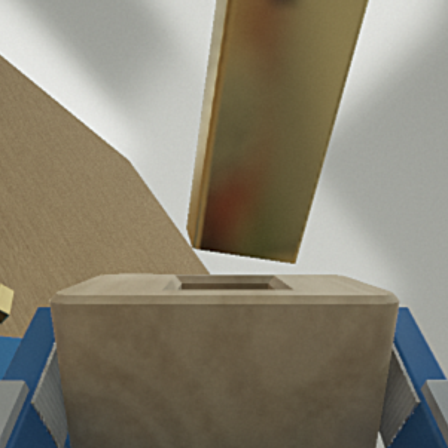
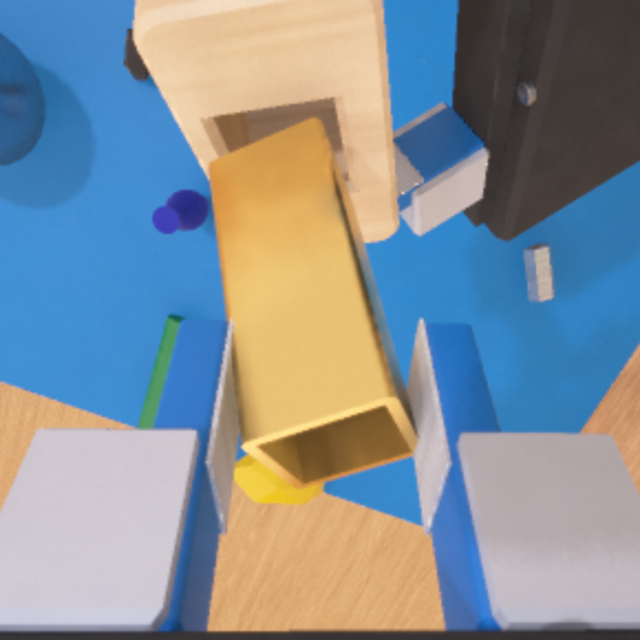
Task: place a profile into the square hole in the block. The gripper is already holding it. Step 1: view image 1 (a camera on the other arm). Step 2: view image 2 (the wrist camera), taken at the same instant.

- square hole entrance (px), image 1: [226, 281]
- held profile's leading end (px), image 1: [237, 244]
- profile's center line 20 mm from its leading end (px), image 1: [259, 131]
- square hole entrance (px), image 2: [286, 158]
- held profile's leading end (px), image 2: [284, 186]
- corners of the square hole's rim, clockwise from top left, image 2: [212, 124], [334, 105], [350, 187], [248, 201]
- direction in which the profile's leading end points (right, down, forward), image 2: [-0.18, -0.87, 0.46]
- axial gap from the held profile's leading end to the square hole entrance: 7.5 mm
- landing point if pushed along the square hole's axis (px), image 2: [283, 150]
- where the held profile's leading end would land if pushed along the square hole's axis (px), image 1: [236, 281]
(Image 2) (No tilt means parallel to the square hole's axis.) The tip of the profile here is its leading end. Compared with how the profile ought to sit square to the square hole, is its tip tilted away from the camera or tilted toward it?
Away from the camera
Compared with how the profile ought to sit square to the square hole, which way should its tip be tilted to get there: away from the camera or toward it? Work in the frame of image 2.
Toward it
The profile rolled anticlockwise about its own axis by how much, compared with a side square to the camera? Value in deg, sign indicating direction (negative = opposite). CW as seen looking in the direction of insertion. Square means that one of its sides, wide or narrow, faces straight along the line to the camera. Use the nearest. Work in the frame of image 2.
13
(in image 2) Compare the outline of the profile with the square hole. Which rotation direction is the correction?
Clockwise
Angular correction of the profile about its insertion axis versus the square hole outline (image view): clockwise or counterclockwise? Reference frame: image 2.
clockwise
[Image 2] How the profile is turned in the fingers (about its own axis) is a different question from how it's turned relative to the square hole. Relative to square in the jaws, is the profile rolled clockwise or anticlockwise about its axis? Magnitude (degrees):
20° anticlockwise
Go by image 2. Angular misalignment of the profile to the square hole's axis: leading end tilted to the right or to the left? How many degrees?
8° left
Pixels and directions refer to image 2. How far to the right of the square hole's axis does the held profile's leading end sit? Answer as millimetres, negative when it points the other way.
-0.5
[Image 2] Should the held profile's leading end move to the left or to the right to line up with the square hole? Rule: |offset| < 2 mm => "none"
none
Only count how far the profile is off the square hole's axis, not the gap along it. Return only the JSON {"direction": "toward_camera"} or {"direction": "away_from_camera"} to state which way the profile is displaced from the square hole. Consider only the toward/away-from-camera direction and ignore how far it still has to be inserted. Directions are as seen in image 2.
{"direction": "toward_camera"}
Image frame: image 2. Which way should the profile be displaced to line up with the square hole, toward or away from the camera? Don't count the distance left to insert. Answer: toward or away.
away
